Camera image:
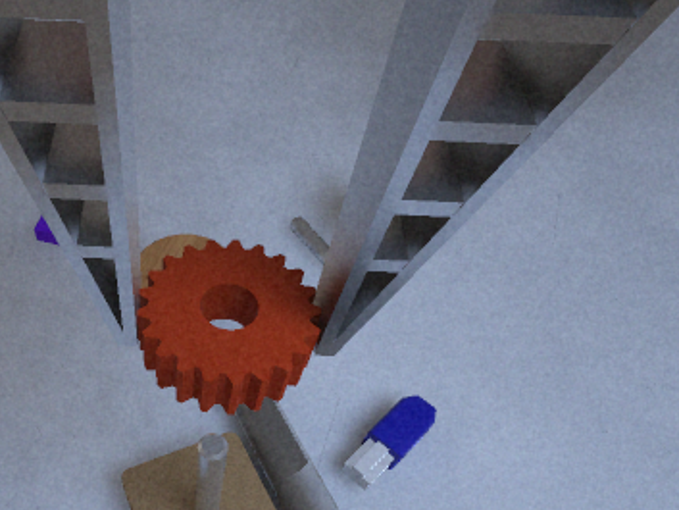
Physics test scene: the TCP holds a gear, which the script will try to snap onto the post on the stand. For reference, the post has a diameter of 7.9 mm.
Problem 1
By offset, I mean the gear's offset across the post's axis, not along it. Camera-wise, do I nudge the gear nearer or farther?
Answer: farther

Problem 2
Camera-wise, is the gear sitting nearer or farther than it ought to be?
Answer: nearer

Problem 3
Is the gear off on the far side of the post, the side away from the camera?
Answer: No
